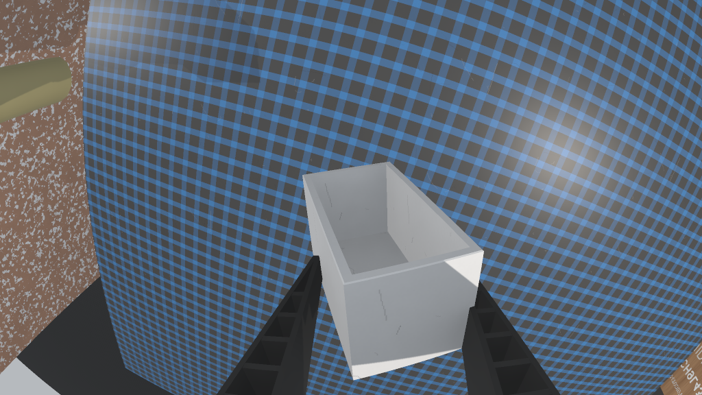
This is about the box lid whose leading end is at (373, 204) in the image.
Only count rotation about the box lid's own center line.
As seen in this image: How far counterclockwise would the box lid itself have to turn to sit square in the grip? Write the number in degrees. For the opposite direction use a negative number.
-19
